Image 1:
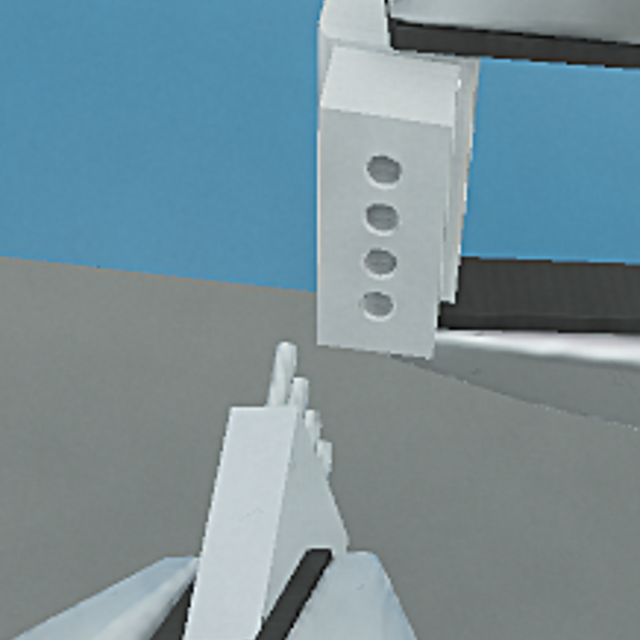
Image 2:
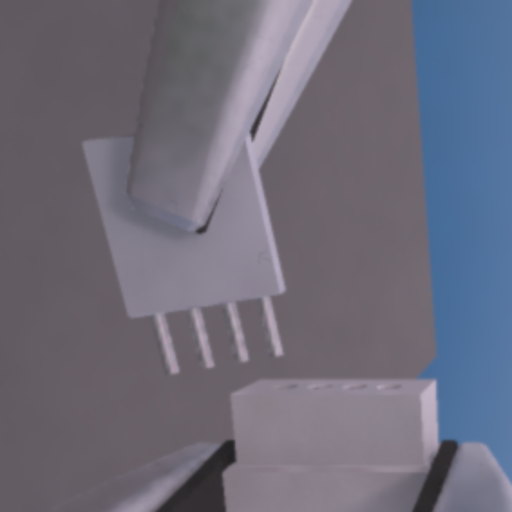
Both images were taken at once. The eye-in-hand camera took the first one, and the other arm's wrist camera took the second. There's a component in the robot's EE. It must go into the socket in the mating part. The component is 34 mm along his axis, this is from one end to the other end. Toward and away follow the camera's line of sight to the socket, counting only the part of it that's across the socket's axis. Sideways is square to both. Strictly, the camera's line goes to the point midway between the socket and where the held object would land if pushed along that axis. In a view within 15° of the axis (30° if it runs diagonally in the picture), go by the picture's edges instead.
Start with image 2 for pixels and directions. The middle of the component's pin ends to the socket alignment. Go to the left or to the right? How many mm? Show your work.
Tip at (224, 364), socket at (337, 386)
Gap along the axis ≈ 2.2 mm
Pushed straight in, it lands at (226, 378)
Its miss has a component of 110.3 px to the left
Scale that way ≈ 7.1 px/mm
Offset = 110.3 / 7.1 = 15.5 mm
Answer: 15.5 mm right
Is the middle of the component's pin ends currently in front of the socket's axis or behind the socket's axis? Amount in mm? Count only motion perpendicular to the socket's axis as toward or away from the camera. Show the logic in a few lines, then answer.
Image 2: tip at (224, 364), socket at (337, 386)
Image 1: tip at (306, 400), socket at (380, 242)
Let g be the gap along the axis, d the offset away from image 2's camera, and s the offset to the right in image 2
s ≈ -15.5 mm
In image 2 it looks 4.3 mm out along the axis: 0.98 g + 0.19 d + 0.01 s = 4.3
In image 1 it looks -4.5 mm across the axis (right is positive): -0.9 d - 0.44 s = -4.5
Solving: g = 2.1 mm, d = 12.6 mm
Answer: 12.6 mm behind
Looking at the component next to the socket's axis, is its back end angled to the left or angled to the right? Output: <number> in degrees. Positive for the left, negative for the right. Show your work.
Tip at (224, 364)
20 mm back along its center line: (192, 232)
If it were straight, that would be at (212, 231)
The difference has a component of 20.5 px to the left
At about 7.39 px/mm, that's 20.5 / 7.39 = 2.8 mm
Its back end leans asin(2.8 / 20) = 8° that way, so its tip points to the right
Answer: 8
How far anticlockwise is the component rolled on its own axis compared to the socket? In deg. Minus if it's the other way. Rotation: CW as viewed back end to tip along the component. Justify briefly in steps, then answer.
Across its tip, its midline runs from (166, 374) to (282, 354)
Matched to the socket, that would run from (170, 372) to (279, 356)
So it's rolled about 12° anticlockwise
Answer: 12
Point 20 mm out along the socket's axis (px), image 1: (355, 386)
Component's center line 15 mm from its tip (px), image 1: (285, 523)
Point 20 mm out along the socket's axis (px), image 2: (328, 248)
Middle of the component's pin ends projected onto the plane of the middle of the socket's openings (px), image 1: (309, 385)
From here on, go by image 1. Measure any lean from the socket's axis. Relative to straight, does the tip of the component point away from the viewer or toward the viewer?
toward
